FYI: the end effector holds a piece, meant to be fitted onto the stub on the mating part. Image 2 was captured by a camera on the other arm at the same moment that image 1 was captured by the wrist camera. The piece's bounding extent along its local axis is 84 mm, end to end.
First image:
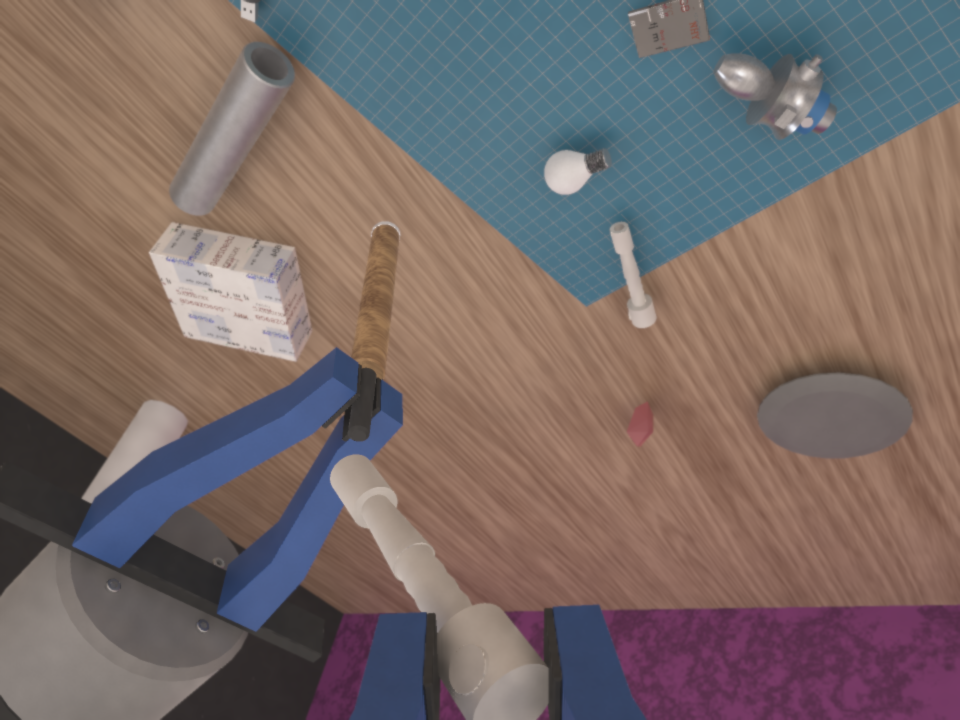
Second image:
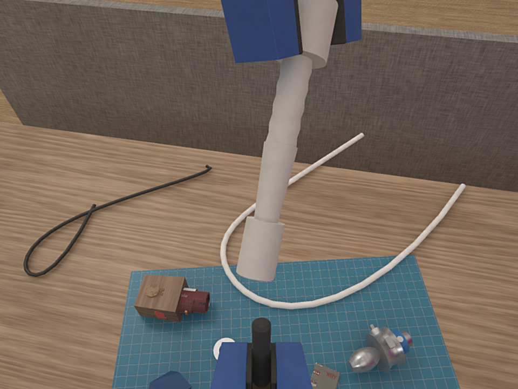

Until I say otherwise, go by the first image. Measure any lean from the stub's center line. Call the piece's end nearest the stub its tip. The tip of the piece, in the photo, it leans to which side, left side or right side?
left
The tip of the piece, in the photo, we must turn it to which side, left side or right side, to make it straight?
right
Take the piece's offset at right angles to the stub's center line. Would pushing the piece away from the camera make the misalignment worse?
No
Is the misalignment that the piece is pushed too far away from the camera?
No
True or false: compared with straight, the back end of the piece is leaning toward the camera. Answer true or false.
true
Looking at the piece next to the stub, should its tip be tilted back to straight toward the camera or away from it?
Its tip should be tilted back toward the camera.
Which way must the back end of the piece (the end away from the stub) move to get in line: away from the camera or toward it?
Away from the camera
